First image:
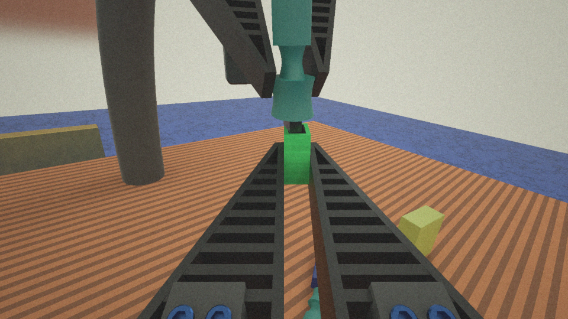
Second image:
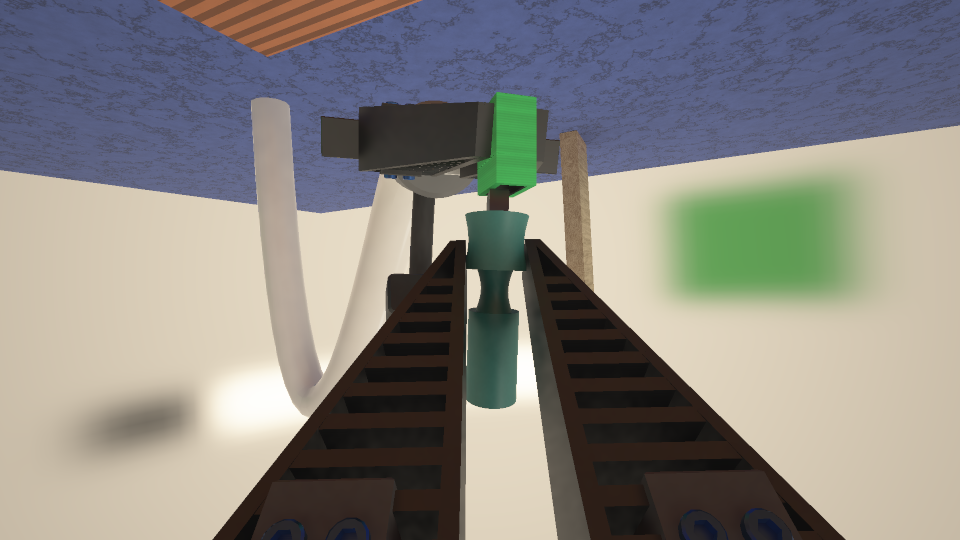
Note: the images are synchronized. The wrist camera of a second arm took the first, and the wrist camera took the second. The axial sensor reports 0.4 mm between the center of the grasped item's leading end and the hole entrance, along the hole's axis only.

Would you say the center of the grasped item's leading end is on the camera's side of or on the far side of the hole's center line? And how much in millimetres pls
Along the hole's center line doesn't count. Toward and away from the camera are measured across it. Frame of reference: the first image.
camera's side, 1 mm
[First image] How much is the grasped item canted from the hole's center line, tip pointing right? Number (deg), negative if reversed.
1
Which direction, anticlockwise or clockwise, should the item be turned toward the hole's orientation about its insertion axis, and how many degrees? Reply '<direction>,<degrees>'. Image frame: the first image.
clockwise,13
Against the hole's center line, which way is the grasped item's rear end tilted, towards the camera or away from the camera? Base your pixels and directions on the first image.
towards
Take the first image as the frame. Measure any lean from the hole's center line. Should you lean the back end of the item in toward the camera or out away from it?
away
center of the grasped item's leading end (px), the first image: x=292, y=128
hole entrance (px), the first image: x=296, y=128
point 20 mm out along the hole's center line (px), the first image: x=297, y=82
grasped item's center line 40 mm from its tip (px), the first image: x=291, y=27
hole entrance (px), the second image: x=505, y=190
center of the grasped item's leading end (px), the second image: x=497, y=192
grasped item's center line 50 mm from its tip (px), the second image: x=491, y=365
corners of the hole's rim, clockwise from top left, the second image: x=486, y=194, x=501, y=185, x=525, y=186, x=508, y=196
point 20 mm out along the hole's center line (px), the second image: x=505, y=260
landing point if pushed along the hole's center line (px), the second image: x=497, y=191
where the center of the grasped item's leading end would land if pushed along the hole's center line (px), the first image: x=292, y=129
